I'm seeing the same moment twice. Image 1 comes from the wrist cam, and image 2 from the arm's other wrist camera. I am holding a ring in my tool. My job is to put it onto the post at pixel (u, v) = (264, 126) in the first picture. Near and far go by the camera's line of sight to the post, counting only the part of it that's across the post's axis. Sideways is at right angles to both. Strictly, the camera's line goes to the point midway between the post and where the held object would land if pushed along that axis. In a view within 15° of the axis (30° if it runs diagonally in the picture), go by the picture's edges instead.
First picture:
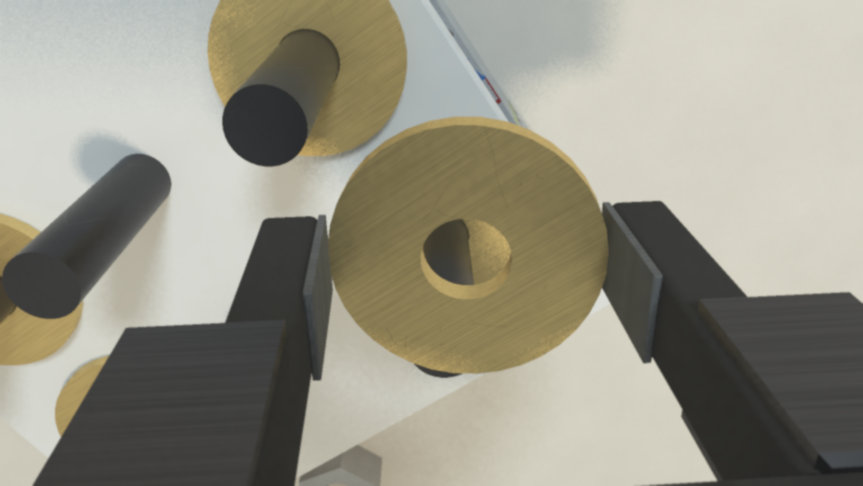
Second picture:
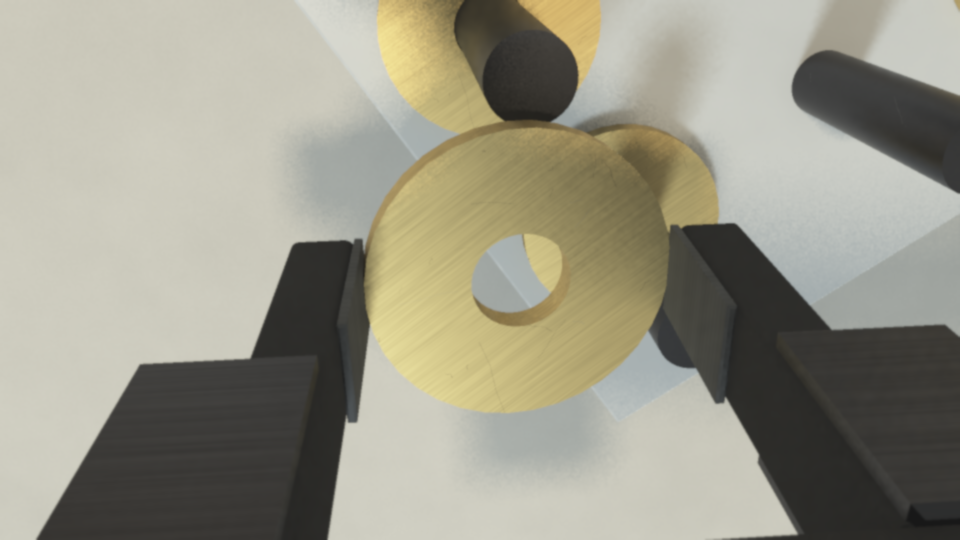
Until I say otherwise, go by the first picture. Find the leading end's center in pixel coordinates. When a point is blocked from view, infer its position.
[466, 247]

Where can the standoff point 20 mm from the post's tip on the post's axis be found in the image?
[240, 164]

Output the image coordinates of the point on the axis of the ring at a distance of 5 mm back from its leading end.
[466, 260]

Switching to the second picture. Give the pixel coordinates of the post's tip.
[697, 333]

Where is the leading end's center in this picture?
[514, 268]

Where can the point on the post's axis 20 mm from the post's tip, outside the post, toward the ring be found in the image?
[739, 392]

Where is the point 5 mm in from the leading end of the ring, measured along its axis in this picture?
[521, 281]

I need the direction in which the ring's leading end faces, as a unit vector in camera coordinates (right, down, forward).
[-0.18, -0.41, 0.89]

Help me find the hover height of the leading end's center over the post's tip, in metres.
0.0097 m

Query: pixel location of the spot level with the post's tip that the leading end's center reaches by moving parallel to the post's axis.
[506, 245]

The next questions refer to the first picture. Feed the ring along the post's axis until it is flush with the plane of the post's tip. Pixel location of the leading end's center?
[464, 225]

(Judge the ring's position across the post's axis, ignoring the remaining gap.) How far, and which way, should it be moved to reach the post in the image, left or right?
40.4 mm left

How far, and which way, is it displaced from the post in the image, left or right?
40.4 mm right

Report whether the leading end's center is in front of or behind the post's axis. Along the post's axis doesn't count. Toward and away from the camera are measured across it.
behind

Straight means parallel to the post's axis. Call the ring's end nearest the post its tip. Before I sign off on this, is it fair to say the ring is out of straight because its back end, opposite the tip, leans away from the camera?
Yes

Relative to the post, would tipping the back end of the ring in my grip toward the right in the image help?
Yes

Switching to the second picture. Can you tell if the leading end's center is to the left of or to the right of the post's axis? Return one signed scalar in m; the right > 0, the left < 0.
-0.0226
